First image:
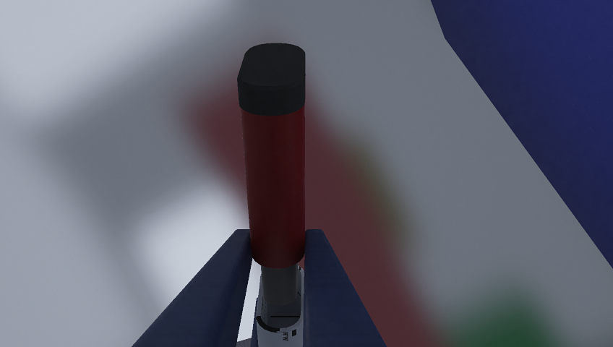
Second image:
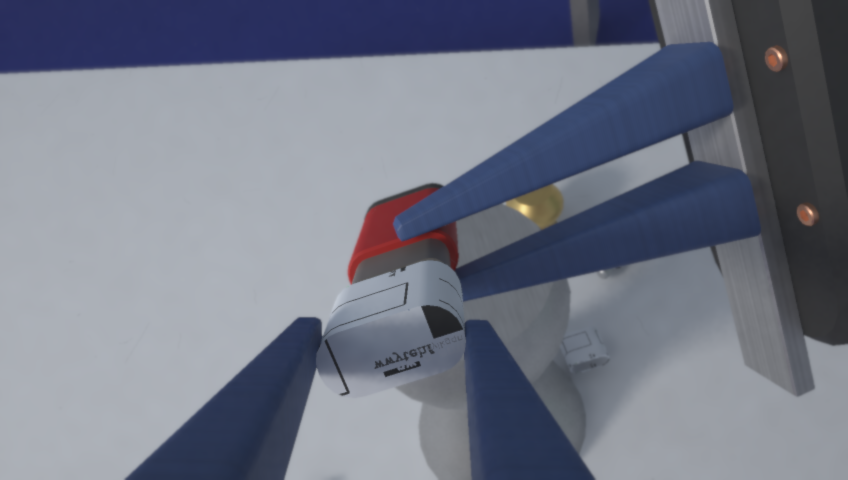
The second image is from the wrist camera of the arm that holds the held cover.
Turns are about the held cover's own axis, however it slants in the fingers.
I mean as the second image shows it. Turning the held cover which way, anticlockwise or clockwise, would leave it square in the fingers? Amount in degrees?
Clockwise, 20 deg
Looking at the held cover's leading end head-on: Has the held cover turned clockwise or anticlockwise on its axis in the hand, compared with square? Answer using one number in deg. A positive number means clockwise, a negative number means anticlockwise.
20
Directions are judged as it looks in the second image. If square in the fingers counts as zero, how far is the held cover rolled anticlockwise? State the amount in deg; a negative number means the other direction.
20
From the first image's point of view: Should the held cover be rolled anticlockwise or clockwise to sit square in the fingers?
Anticlockwise
